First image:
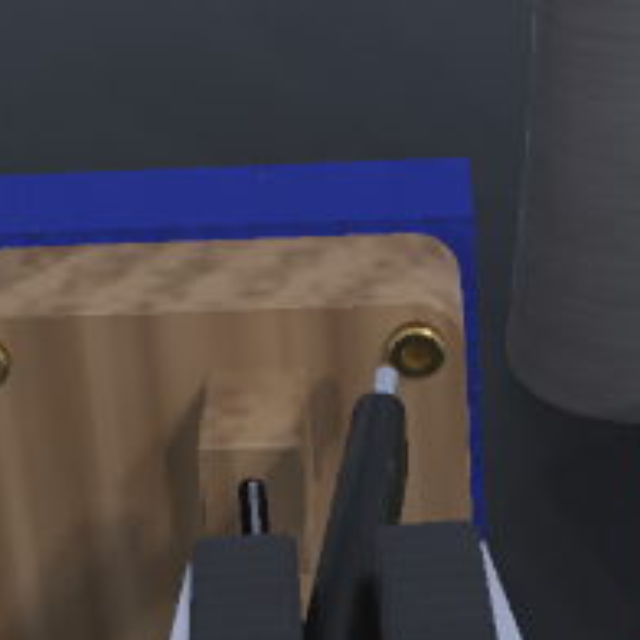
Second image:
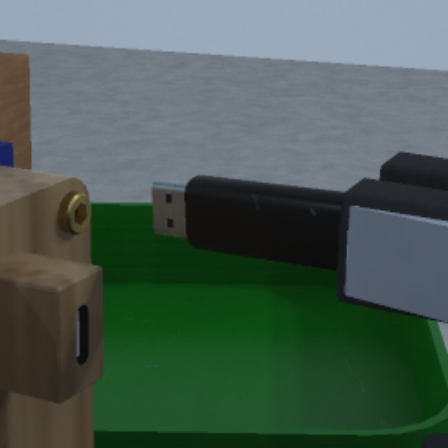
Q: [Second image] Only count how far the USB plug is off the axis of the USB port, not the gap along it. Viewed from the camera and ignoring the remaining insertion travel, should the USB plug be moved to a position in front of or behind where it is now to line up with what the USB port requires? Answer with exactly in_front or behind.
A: in_front

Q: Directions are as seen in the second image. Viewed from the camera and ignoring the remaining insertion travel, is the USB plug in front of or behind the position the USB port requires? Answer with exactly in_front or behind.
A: behind

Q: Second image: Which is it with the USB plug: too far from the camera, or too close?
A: Too far from the camera, 8.1 mm.

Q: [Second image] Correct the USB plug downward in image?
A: Yes

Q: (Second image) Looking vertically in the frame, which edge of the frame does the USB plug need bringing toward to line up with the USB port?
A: The bottom edge

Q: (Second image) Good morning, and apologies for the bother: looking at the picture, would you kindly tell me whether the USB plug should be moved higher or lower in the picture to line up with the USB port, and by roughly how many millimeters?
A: Lower, by 19.8 mm

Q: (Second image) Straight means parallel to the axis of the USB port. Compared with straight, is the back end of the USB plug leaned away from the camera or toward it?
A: Toward the camera

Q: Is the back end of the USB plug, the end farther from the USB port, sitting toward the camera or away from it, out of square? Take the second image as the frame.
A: Toward the camera

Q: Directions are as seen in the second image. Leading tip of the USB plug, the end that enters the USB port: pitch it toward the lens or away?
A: Toward the lens
